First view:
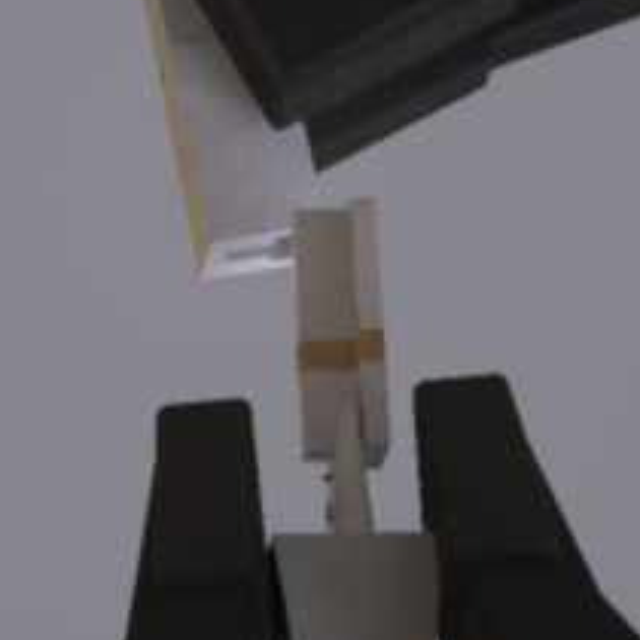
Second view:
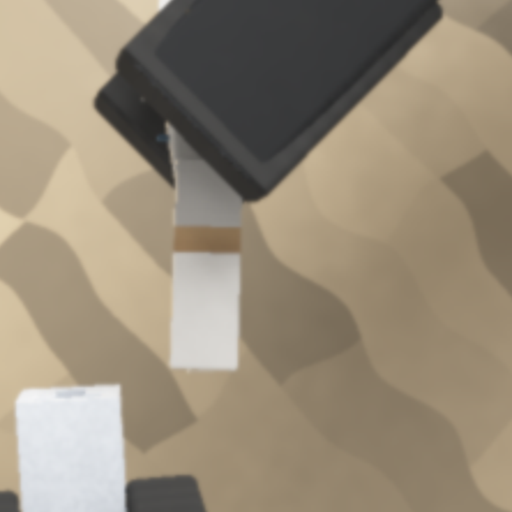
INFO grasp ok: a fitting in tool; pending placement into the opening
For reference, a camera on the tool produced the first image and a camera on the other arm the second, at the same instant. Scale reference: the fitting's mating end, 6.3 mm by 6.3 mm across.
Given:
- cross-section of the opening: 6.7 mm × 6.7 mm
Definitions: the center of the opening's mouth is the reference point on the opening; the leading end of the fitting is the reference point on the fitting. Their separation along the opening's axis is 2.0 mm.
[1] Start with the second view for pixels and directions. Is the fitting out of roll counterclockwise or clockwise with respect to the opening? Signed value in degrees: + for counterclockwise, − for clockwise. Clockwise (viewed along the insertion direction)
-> 2
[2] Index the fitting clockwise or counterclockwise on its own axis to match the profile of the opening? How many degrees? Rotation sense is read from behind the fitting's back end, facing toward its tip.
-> clockwise, 2°
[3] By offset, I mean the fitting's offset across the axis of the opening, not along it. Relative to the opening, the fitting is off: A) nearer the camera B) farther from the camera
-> A
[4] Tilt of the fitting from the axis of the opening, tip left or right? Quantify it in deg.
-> left, 5°
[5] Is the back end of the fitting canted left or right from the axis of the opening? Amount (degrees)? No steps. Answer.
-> right, 5°
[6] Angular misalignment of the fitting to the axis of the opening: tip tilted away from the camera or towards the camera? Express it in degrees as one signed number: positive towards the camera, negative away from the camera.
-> 10
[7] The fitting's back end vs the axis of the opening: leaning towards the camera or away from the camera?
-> away
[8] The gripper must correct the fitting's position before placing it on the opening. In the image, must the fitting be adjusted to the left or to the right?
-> To the left
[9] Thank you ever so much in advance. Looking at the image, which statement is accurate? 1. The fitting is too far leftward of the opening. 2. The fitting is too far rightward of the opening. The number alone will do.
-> 2
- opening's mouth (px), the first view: [262, 252]
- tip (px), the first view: [331, 214]
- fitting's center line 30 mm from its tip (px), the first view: [351, 587]
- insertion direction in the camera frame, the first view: [-0.19, -0.92, 0.34]
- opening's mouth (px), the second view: [69, 393]
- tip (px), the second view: [201, 371]
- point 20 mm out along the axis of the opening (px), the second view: [57, 192]
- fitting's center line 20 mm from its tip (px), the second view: [207, 167]
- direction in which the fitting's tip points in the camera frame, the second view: [-0.04, 1.00, -0.08]
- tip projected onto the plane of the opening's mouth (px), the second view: [202, 391]
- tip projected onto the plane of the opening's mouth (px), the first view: [325, 191]
